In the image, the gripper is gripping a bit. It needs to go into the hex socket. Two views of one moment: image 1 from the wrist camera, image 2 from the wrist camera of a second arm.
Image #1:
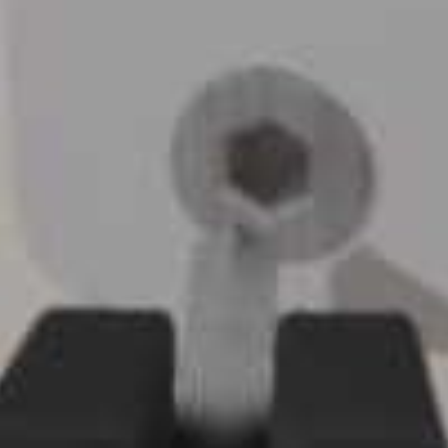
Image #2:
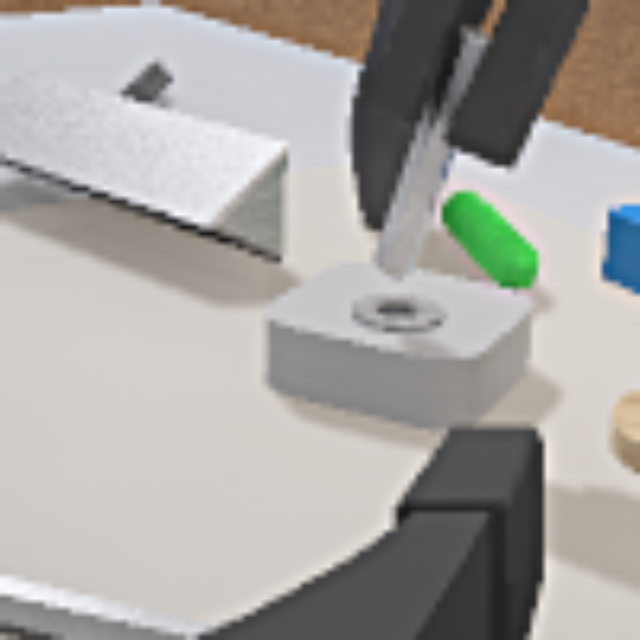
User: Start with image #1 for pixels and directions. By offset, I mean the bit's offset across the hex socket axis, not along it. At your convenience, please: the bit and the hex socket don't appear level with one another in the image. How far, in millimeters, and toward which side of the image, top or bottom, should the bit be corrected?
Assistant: Toward the top, 5 mm
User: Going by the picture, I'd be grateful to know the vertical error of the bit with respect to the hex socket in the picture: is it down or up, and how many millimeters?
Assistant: Down, 5 mm
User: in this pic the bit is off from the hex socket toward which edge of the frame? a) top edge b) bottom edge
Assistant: b
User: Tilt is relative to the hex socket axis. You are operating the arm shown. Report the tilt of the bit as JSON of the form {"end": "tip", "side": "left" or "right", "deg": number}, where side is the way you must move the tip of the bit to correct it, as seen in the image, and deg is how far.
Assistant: {"end": "tip", "side": "right", "deg": 15}
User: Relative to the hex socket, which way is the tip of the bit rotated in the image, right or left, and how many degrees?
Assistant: Left, 15 degrees
